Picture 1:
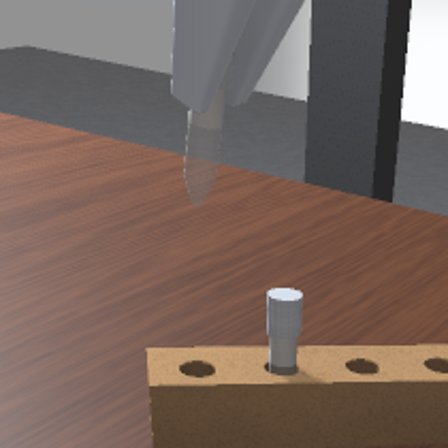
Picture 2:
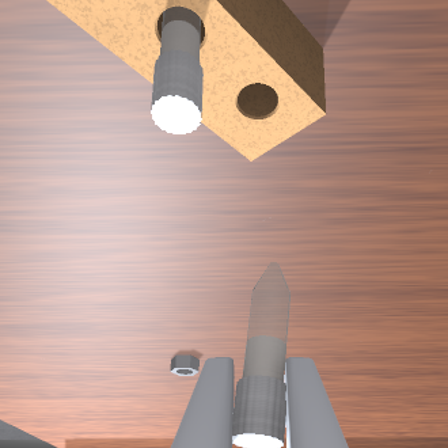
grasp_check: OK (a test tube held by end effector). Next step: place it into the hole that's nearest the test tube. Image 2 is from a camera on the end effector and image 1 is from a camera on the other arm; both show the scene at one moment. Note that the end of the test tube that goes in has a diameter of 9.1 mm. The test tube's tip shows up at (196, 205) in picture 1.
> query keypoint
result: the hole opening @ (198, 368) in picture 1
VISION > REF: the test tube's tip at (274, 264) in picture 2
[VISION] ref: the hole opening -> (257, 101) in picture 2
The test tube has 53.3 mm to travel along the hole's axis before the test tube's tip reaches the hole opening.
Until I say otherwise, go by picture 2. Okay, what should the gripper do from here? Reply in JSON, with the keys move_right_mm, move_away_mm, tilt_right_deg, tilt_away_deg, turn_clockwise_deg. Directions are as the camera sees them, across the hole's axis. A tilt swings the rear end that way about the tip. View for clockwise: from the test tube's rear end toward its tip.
{"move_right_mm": -4.1, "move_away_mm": 4.0, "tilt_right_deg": 5, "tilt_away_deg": 6, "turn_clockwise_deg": 0}
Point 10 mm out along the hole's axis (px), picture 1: (197, 339)
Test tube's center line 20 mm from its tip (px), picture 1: (204, 132)
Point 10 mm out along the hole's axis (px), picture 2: (257, 131)
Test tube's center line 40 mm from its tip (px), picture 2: (259, 420)
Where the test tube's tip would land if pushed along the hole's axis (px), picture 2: (272, 89)
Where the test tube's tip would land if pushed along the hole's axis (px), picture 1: (200, 376)
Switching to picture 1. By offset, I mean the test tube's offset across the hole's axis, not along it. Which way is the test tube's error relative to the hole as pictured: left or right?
Right
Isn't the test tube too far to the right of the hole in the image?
Yes
